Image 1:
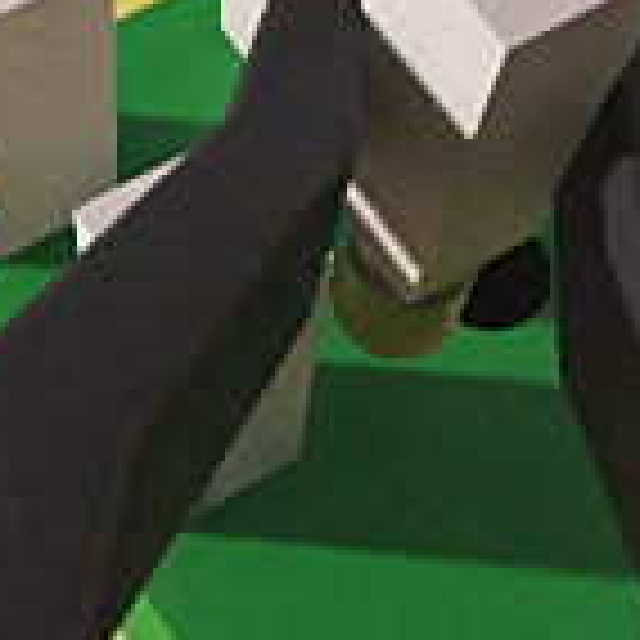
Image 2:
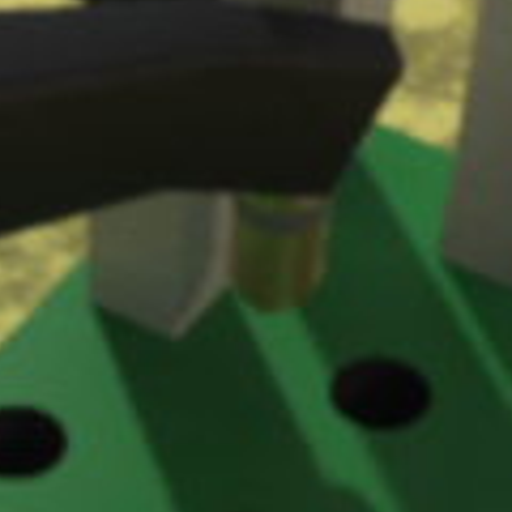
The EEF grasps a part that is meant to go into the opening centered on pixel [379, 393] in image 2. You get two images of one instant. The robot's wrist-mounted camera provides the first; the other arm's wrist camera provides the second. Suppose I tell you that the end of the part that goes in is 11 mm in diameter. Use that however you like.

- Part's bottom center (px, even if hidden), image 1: (389, 317)
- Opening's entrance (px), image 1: (488, 272)
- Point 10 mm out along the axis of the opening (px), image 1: (502, 221)
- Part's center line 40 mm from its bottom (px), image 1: (479, 76)
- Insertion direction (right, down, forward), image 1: [-0.17, 0.52, 0.84]
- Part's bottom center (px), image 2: (271, 288)
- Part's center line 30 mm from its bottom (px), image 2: (298, 74)
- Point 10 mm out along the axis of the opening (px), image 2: (391, 328)
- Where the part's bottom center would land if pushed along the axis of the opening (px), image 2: (262, 360)
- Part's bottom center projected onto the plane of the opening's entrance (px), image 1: (379, 371)

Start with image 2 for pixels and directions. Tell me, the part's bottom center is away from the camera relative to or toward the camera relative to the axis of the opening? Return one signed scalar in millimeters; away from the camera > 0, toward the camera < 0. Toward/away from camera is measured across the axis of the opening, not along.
3.4

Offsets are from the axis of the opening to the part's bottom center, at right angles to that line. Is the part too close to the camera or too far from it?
Too far

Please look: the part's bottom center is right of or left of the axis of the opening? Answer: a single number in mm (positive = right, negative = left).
-14.6

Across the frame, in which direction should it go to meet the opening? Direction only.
right

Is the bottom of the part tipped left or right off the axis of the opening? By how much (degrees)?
Left, 0.6°

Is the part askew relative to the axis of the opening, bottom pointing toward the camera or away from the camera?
Away

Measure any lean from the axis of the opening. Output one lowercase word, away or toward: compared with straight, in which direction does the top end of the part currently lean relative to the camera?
toward

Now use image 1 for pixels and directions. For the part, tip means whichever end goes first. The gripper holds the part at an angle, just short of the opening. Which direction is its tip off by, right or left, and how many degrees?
Left, 4.2 degrees

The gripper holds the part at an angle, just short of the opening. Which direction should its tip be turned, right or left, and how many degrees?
Right, 4.2 degrees

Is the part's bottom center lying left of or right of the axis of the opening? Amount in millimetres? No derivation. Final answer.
Left, 7.8 mm

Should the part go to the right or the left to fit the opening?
It should go to the right.
